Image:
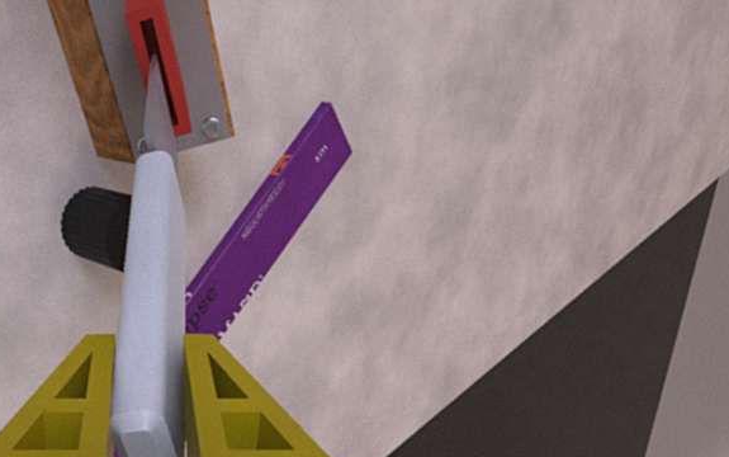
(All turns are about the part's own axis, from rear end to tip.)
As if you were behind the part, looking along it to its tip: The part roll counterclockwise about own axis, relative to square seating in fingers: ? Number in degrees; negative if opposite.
14.3
